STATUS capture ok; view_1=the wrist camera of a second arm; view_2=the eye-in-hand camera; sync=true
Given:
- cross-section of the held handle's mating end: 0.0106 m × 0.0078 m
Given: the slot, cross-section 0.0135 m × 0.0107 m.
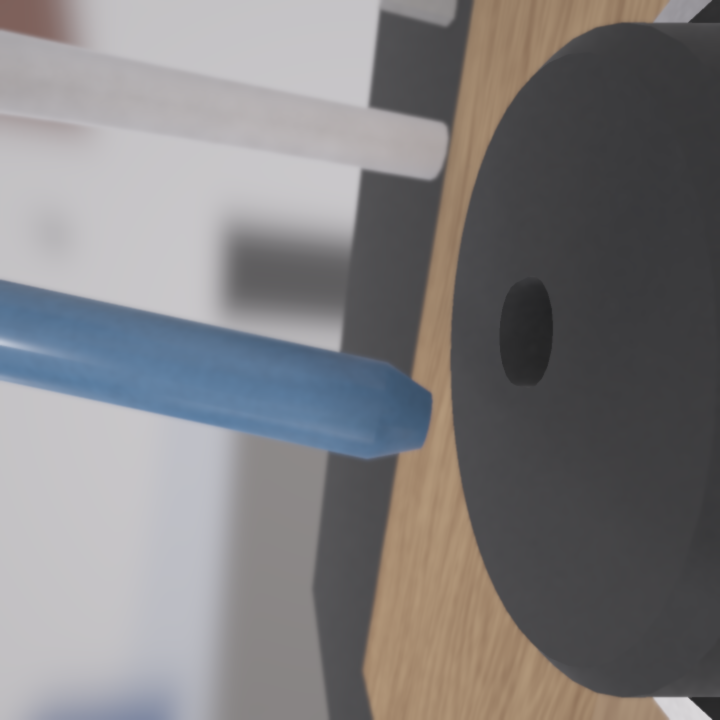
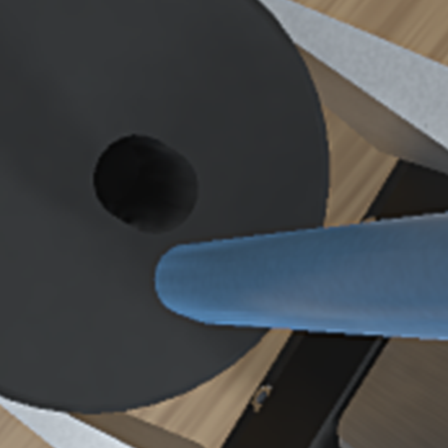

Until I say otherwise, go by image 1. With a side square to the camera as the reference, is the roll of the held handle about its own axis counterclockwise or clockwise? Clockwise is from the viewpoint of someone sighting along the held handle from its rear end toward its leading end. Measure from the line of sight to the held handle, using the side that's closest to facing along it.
Counterclockwise
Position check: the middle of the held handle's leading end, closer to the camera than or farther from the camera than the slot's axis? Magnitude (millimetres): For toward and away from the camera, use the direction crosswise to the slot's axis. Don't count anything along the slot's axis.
Closer, 7.1 mm
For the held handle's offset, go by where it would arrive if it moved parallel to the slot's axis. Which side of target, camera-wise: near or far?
Near.
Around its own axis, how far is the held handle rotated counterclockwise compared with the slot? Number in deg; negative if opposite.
9
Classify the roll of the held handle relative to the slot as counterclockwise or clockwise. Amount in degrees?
Counterclockwise, 9°
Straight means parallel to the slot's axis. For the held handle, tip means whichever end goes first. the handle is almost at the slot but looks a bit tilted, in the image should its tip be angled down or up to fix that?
its tip should be angled up.
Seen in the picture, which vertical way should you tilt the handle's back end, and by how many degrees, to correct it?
Down, 12°
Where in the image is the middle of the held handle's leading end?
[422, 420]
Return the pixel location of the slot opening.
[522, 333]
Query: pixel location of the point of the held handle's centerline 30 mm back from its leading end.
[66, 344]
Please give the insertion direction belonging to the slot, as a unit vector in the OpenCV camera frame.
[1.00, 0.00, 0.01]
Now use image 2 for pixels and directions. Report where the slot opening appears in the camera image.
[146, 184]
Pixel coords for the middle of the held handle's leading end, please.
[186, 284]
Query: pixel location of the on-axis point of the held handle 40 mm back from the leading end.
[363, 280]
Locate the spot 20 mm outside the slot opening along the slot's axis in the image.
[188, 202]
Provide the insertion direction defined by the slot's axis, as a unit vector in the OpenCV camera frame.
[-0.18, -0.20, 0.96]
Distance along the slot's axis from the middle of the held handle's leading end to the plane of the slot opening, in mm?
11.1 mm
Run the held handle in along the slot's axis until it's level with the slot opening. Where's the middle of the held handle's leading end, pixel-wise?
[164, 268]
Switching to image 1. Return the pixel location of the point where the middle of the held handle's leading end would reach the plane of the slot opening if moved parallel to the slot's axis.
[556, 420]
